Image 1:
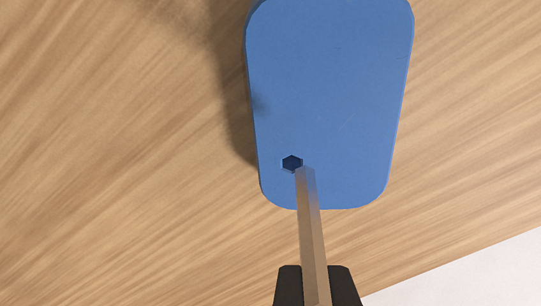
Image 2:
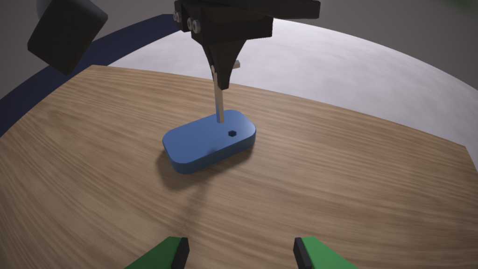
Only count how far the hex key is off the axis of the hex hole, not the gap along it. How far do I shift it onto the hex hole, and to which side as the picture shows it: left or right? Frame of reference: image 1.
3.3 mm to the left

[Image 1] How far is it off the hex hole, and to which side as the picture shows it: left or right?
3.3 mm to the right

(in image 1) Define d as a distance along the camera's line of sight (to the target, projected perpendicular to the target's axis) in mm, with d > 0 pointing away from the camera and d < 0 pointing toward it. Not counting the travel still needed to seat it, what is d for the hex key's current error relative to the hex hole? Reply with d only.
-7.2

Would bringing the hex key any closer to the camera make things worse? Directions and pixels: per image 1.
Yes

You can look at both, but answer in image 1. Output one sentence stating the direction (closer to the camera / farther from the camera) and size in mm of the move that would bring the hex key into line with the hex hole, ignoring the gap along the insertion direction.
Move it 7.2 mm farther from the camera.
